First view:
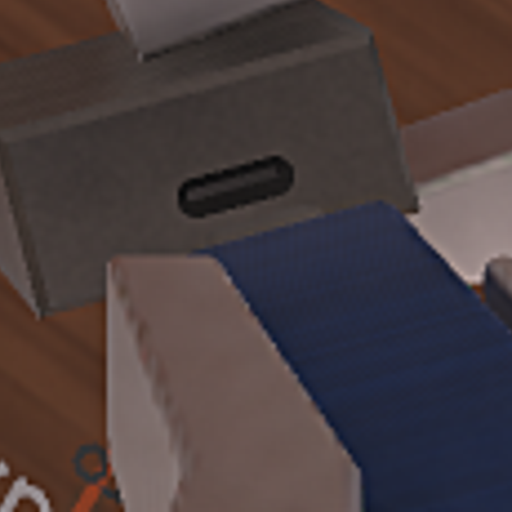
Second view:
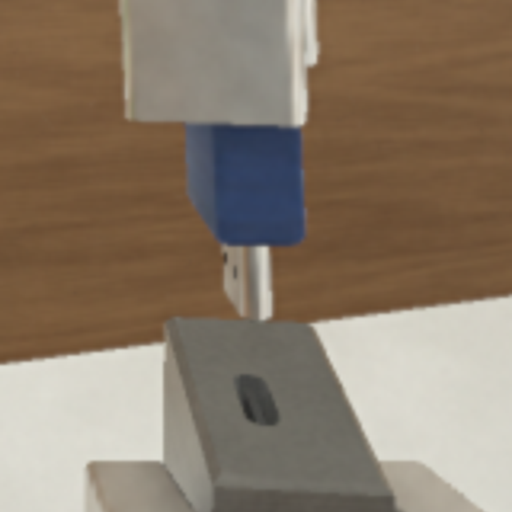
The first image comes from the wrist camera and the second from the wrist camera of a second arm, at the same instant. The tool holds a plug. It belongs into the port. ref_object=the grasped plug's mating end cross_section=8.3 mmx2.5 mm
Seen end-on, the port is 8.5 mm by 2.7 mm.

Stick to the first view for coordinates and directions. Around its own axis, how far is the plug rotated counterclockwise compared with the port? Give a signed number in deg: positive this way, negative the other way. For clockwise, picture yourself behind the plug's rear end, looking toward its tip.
2.4

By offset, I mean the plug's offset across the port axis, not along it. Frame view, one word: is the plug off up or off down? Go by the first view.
down

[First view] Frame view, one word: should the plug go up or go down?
up

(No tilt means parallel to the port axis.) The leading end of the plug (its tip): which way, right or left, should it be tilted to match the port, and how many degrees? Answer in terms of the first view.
Left, 4.9°

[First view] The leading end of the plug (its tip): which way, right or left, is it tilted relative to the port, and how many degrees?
Right, 4.9°

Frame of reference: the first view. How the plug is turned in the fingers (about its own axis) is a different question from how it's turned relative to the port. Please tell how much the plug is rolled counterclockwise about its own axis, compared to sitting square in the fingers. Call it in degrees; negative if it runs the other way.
16.0

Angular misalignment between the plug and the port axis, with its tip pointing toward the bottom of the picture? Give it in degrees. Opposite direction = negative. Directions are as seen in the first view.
-3.9
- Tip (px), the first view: (263, 233)
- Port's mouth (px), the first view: (236, 187)
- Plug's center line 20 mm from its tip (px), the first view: (361, 363)
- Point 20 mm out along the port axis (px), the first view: (353, 281)
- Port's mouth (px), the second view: (256, 399)
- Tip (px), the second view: (248, 305)
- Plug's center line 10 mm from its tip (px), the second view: (242, 184)
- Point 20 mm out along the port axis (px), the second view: (261, 164)
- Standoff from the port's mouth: 8 mm
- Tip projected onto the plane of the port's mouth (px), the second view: (246, 392)
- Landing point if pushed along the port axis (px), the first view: (222, 200)

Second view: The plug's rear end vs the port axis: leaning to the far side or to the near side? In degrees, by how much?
Far side, 5.1°
